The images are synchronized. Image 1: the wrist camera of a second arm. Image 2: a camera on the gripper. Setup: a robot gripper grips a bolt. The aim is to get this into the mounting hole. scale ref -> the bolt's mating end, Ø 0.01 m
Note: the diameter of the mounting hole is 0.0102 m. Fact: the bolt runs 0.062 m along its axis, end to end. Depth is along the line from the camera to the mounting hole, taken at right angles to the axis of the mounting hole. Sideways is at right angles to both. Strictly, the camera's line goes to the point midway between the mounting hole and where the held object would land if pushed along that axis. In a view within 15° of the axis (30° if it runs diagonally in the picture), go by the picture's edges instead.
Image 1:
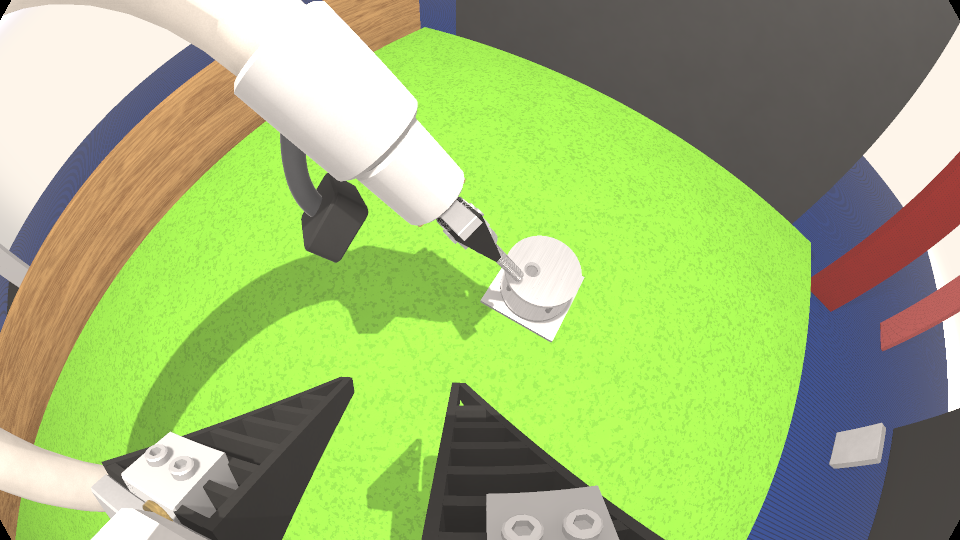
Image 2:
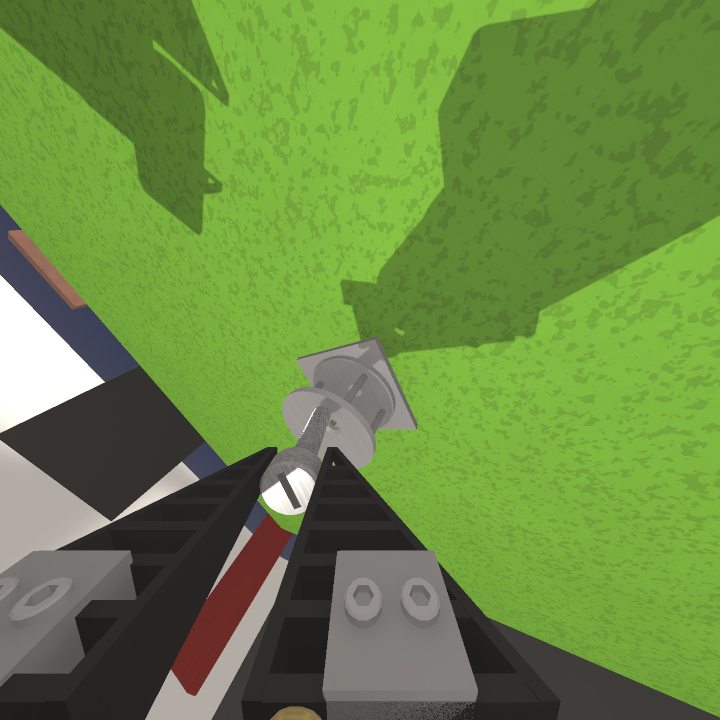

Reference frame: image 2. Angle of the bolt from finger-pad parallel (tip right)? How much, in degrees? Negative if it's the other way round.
0
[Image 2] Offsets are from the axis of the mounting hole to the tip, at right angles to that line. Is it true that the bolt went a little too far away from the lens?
No
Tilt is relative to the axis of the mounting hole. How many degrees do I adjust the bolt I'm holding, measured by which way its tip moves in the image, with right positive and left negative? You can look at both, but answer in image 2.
7°
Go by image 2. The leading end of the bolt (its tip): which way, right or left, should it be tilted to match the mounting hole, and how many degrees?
Right, 7°
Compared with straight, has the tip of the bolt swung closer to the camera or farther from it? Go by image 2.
farther
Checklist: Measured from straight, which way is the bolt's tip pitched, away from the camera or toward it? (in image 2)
The tip is pitched 34° away from the camera.
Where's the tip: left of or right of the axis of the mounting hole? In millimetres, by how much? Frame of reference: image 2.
8.5 mm left
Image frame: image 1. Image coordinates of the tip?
[518, 276]
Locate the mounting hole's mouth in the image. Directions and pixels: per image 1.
[532, 269]
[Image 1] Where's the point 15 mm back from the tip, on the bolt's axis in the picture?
[510, 267]
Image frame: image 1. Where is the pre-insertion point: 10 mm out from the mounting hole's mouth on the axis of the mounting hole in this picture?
[534, 264]
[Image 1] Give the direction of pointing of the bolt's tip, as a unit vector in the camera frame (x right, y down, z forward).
[0.52, 0.47, 0.71]
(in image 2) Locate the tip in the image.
[322, 413]
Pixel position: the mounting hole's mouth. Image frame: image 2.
[330, 426]
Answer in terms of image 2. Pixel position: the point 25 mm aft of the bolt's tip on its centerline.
[313, 434]
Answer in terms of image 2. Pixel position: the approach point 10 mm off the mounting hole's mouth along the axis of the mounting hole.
[321, 438]
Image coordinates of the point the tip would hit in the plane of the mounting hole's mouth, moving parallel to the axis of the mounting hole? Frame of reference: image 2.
[326, 407]
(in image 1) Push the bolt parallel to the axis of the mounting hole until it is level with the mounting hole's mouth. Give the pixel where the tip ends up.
[517, 279]
